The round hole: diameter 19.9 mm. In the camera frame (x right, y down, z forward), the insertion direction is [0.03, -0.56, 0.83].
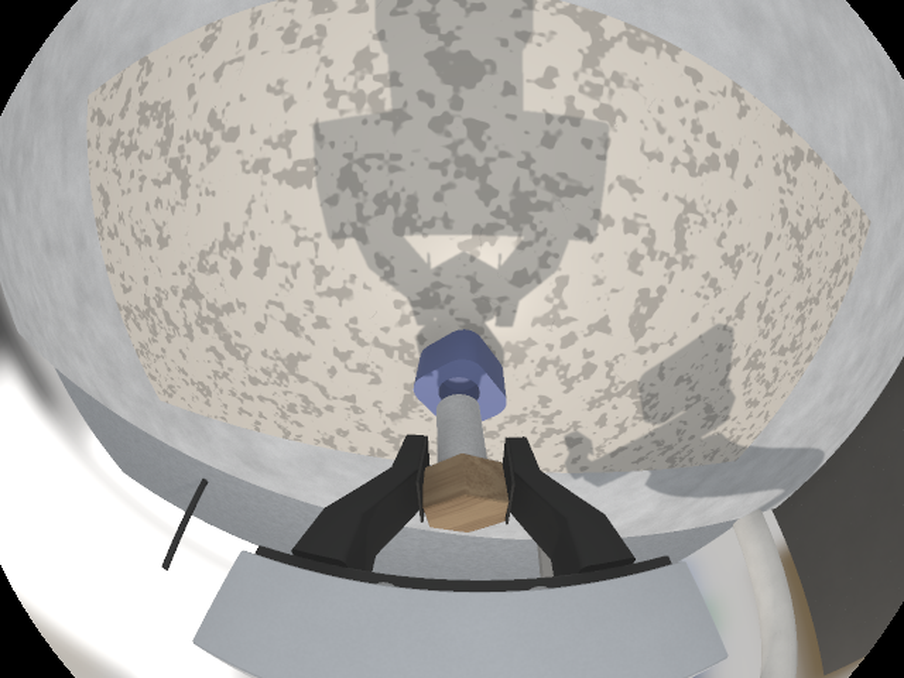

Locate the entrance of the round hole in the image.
(459, 393)
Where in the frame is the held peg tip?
(458, 409)
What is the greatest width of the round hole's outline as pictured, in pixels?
42 px
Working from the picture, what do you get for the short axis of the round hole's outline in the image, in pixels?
30 px
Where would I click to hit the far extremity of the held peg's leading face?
(457, 423)
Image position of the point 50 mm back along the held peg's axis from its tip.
(466, 510)
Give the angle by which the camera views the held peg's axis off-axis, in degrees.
46 deg
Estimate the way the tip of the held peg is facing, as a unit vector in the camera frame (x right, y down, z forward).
[-0.07, -0.56, 0.83]
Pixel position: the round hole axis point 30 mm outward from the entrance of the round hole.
(456, 442)
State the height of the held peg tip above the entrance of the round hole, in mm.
11 mm
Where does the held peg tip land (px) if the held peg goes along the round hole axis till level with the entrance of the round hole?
(458, 393)
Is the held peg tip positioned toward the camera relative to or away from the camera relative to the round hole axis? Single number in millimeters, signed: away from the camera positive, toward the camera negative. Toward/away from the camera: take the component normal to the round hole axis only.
0
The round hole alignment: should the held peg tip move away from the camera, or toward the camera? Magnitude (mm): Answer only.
0 mm
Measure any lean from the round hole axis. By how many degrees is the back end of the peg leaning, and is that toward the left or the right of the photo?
5°, toward the right.
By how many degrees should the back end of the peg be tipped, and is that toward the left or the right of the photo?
5°, toward the left.
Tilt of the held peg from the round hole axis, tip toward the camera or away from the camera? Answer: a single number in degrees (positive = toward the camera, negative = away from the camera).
0
